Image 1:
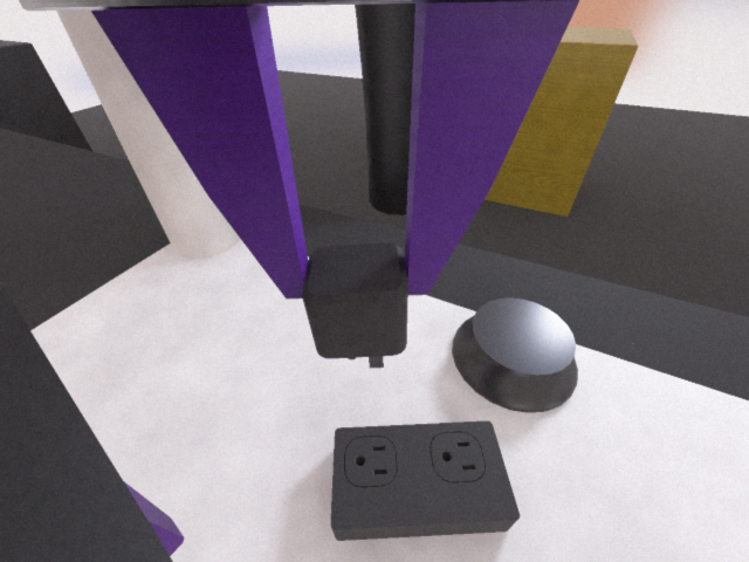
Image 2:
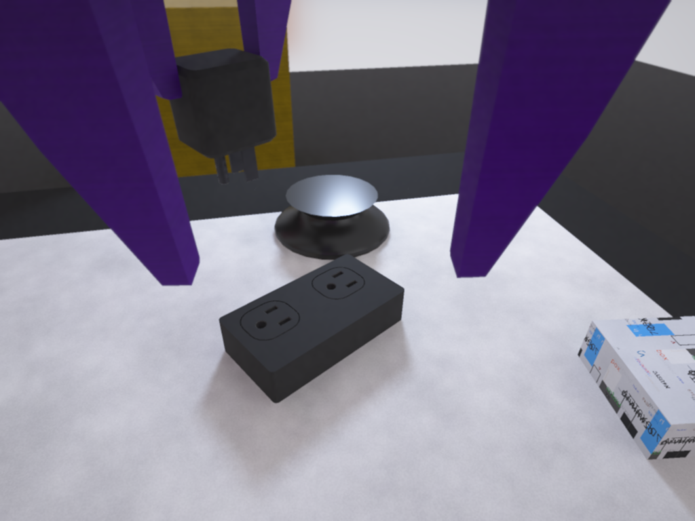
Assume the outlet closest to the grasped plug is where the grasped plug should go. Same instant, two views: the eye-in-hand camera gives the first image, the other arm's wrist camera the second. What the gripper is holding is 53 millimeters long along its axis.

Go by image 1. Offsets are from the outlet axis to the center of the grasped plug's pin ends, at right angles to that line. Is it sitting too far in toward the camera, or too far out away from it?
Too far out away from it
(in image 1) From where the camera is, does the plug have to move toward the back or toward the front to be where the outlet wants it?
front
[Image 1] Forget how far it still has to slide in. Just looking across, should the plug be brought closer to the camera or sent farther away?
closer
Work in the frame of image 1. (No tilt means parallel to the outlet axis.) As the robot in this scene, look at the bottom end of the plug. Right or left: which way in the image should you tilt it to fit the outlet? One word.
left
